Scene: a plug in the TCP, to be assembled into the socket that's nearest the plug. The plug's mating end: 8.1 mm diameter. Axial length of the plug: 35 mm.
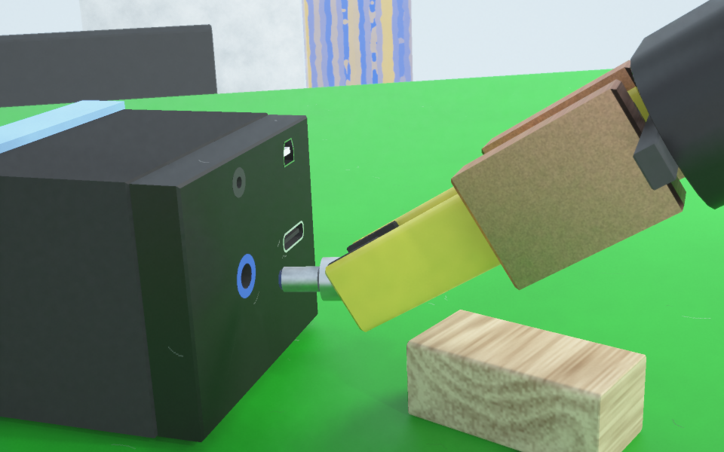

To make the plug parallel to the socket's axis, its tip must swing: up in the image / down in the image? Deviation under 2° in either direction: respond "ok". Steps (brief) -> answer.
Tip at (280, 279)
10 mm back along its center line: (311, 279)
If it were straight, that would be at (310, 281)
The difference has a component of 2.6 px up in the image
At about 3.16 px/mm, that's 2.6 / 3.16 = 0.8 mm
Its back end leans asin(0.8 / 10) = 5° that way, so its tip points down in the image
Answer: up
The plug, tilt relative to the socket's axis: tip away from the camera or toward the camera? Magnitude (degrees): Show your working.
If it were straight, the plug would be seen about 68° from end-on
It's seen about 76° from end-on
Its back end leans 76 - 68 = 8° away from the camera, so its tip points toward the camera
Answer: toward, 8°
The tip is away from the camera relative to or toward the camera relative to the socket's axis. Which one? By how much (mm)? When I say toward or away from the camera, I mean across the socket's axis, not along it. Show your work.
Tip at (280, 279), socket at (246, 276)
Gap along the axis ≈ 11.7 mm
Pushed straight in, it lands at (247, 276)
Its miss has a component of 0.9 px away from the camera
Scale that way ≈ 1.27 px/mm
Offset = 0.9 / 1.27 = 0.7 mm
Answer: away, 0.7 mm
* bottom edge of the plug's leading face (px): (280, 288)
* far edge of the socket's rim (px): (251, 276)
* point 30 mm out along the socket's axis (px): (334, 283)
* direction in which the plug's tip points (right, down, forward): [-0.99, 0.01, 0.17]
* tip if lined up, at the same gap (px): (279, 278)
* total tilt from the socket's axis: 9°
